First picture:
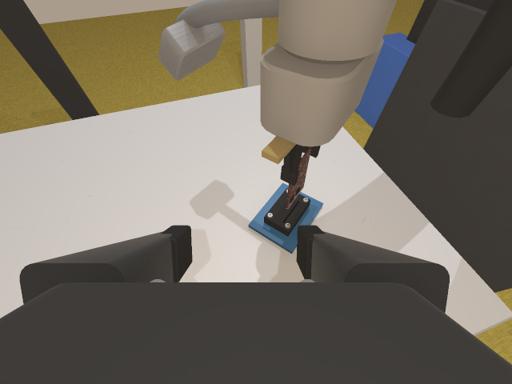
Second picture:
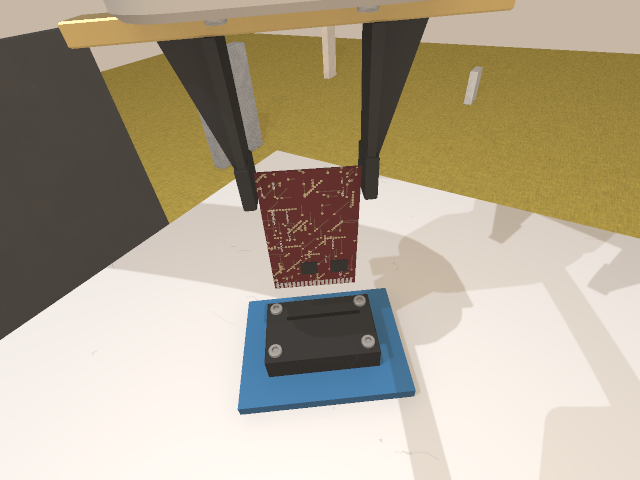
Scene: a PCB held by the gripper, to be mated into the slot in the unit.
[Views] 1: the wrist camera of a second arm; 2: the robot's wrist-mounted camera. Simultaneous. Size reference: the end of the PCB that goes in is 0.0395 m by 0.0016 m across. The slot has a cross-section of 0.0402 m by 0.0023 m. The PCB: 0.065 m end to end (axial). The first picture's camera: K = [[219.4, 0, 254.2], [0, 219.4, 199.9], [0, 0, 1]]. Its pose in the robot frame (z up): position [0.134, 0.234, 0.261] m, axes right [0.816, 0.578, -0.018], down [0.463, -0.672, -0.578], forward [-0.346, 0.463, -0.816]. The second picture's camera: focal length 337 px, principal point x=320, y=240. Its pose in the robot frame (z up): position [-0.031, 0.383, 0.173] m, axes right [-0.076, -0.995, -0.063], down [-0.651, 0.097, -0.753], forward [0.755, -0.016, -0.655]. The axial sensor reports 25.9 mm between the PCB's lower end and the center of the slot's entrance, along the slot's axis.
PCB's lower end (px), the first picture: x=295, y=198
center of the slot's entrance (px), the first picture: x=291, y=211
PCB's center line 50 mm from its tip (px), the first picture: x=299, y=169
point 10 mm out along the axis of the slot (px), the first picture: x=292, y=207
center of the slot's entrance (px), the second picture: x=323, y=315
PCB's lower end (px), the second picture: x=315, y=284
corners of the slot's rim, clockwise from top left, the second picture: x=286, y=317, x=359, y=309, x=360, y=313, x=286, y=320
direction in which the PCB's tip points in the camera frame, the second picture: [0.03, 0.74, 0.68]
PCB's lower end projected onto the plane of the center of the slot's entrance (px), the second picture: x=318, y=315
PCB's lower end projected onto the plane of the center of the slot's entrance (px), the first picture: x=292, y=210

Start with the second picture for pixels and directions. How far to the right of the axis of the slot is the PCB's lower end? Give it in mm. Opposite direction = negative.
-2.7

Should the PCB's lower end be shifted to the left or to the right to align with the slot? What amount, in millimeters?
right, 2.7 mm
